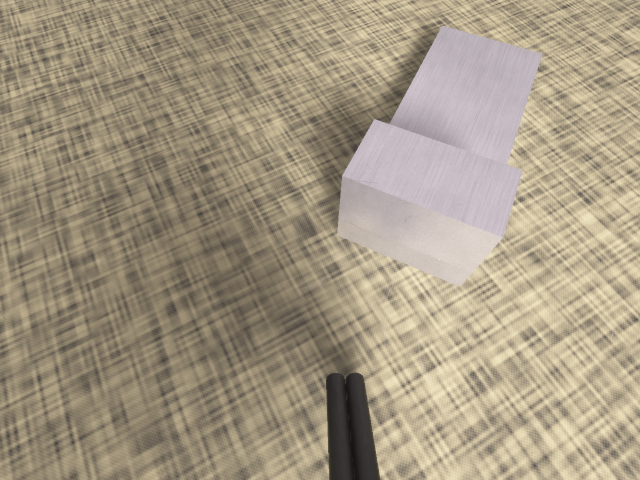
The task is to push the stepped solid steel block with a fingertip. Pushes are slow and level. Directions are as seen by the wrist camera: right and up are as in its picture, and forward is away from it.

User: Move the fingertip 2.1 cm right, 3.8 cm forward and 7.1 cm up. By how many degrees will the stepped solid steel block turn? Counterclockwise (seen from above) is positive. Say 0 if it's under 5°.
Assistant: -7

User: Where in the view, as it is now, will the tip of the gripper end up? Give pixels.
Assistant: (383, 201)

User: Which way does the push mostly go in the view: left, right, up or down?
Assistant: up

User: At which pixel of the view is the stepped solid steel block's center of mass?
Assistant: (443, 150)

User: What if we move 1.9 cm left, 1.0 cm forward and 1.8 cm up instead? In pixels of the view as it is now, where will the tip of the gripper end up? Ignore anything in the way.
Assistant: (295, 327)
